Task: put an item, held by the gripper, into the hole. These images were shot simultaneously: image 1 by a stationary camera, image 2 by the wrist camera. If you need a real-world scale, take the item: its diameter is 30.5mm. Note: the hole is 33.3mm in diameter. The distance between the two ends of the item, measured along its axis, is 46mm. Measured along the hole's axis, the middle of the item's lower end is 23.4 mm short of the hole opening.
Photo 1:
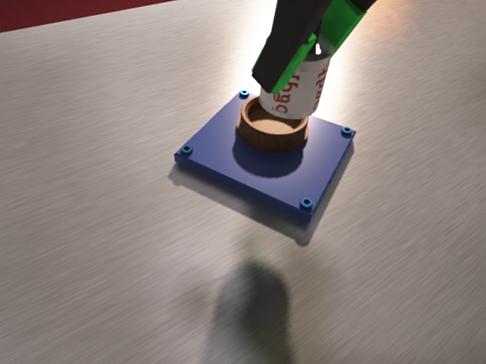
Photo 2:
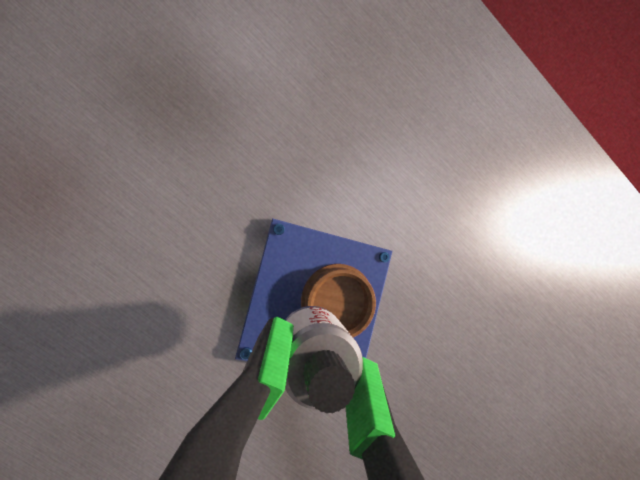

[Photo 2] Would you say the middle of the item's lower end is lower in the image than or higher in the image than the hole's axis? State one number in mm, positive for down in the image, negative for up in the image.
8
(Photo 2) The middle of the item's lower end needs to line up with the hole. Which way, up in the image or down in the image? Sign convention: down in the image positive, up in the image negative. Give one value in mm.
-8
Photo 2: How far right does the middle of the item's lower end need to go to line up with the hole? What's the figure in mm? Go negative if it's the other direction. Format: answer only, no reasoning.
23
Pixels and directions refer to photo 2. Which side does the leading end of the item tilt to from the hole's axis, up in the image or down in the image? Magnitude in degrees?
0°
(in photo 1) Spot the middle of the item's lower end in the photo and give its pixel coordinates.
[288, 103]
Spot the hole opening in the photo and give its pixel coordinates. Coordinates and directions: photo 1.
[275, 112]
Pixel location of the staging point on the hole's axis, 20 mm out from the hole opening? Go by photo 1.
[279, 83]
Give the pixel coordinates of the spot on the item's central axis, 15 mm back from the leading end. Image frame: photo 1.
[293, 77]
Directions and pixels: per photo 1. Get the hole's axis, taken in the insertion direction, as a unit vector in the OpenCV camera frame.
[-0.06, 0.66, 0.74]
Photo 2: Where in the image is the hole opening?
[342, 305]
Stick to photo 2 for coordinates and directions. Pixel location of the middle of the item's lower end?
[310, 336]
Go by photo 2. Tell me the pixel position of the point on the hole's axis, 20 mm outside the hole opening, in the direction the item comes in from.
[352, 315]
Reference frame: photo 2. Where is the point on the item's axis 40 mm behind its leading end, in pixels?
[328, 380]
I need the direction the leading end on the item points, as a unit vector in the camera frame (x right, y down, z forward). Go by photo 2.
[-0.20, -0.01, 0.98]
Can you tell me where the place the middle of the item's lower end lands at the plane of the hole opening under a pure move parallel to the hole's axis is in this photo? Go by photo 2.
[303, 321]
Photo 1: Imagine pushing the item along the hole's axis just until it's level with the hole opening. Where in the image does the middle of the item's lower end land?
[281, 138]
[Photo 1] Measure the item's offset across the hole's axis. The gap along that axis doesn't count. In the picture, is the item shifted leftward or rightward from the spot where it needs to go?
It's shifted rightward.
